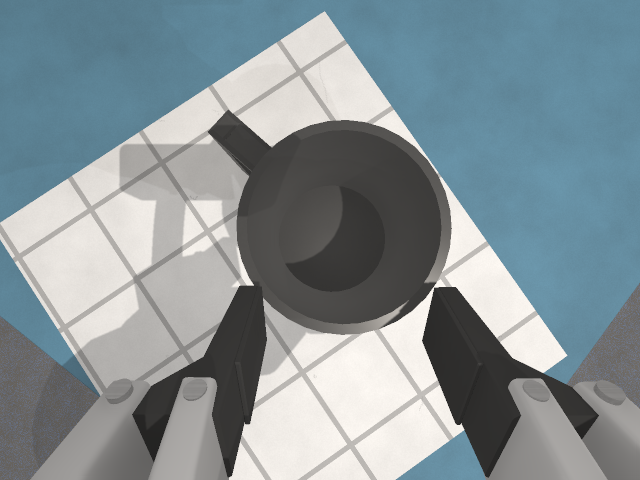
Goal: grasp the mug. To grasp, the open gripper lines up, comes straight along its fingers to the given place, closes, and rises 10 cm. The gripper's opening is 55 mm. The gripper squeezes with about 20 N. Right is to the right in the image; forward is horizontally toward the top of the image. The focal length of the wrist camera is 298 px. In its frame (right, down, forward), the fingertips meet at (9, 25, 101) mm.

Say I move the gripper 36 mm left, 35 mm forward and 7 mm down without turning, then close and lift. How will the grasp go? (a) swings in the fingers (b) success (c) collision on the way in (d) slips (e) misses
b
